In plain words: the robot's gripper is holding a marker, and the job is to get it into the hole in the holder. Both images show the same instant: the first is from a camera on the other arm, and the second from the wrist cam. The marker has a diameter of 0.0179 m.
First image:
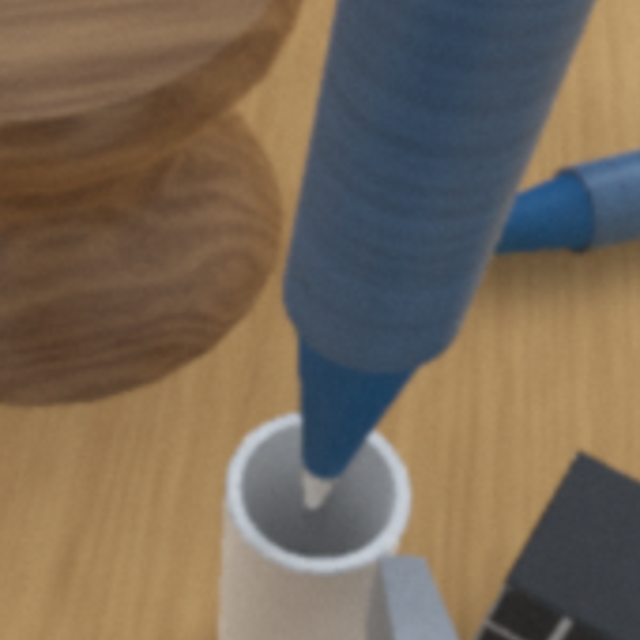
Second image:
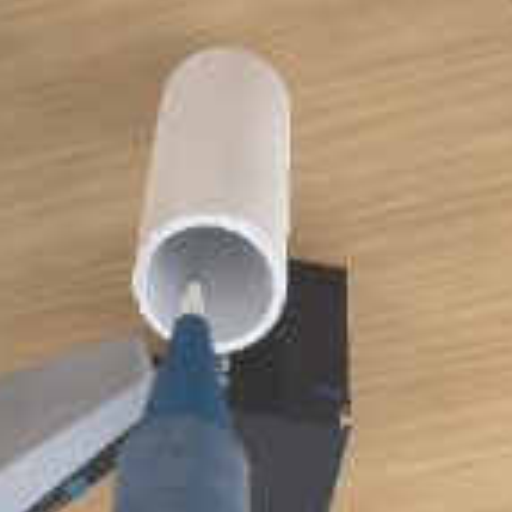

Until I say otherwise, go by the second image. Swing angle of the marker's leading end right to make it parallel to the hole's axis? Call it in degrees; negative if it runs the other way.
1
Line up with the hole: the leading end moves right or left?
Right
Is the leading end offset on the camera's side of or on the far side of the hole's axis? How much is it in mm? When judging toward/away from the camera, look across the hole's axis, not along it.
0 mm
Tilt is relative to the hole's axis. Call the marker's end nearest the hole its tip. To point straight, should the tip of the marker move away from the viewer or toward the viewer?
away
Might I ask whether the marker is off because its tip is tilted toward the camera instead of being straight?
Yes
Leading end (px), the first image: (312, 502)
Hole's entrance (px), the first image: (318, 488)
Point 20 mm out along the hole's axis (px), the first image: (333, 404)
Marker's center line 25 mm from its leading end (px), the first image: (343, 395)
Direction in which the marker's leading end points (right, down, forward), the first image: [-0.05, 0.53, 0.85]
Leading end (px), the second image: (194, 287)
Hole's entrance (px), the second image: (209, 286)
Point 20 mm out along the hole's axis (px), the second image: (202, 359)
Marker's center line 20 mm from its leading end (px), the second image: (189, 366)
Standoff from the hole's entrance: 0 mm
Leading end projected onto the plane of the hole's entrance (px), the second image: (194, 286)
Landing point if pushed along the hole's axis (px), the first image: (311, 502)
